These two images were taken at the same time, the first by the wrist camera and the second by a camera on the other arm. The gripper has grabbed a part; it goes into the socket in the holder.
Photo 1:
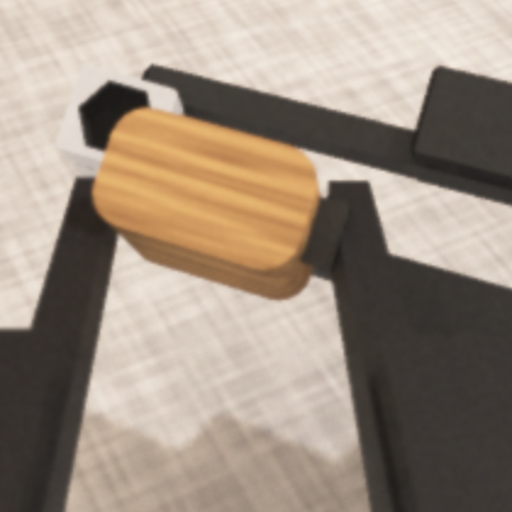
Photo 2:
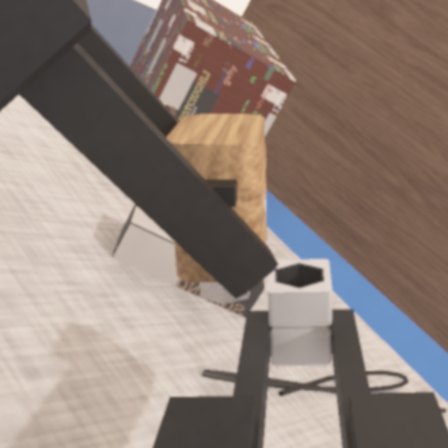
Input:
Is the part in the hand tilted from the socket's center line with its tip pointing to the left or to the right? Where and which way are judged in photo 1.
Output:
right
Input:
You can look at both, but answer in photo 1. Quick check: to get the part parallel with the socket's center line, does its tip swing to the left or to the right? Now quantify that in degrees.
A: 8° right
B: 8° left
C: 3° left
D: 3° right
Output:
C
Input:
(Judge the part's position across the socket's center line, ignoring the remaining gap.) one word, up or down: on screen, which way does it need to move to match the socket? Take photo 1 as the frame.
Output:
up
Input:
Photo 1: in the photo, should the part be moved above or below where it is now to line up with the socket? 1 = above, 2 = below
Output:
1
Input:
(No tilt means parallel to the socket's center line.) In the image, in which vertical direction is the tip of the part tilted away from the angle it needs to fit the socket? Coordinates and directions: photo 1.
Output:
Down
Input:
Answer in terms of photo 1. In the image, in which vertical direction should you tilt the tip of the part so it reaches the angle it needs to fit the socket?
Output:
Up
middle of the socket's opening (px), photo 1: [116, 118]
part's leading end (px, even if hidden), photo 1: [233, 240]
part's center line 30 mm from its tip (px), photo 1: [209, 196]
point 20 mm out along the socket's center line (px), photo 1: [97, 85]
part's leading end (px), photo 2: [226, 292]
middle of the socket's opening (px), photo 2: [299, 275]
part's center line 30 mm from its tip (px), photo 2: [220, 156]
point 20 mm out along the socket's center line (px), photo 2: [298, 203]
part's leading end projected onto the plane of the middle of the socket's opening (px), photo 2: [229, 333]
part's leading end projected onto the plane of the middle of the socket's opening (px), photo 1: [237, 250]
